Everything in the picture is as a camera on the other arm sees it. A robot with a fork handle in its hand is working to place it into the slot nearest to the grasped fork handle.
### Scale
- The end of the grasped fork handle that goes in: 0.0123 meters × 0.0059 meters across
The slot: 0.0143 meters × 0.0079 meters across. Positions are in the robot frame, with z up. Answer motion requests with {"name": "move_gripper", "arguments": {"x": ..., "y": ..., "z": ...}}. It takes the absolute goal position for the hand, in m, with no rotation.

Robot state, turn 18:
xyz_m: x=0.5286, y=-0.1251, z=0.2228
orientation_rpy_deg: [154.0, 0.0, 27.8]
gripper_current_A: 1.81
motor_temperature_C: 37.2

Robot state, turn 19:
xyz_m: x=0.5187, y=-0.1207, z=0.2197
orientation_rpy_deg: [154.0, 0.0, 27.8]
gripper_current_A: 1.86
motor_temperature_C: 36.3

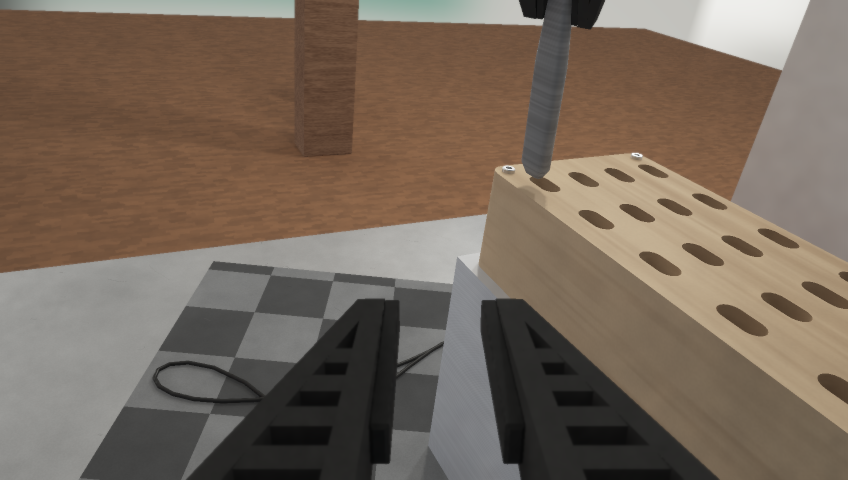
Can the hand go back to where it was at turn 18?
{"name": "move_gripper", "arguments": {"x": 0.5286, "y": -0.1251, "z": 0.2228}}

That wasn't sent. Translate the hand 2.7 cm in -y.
{"name": "move_gripper", "arguments": {"x": 0.5187, "y": -0.1477, "z": 0.2197}}

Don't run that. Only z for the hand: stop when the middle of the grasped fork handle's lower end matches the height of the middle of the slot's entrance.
{"name": "move_gripper", "arguments": {"x": 0.5187, "y": -0.1207, "z": 0.2152}}
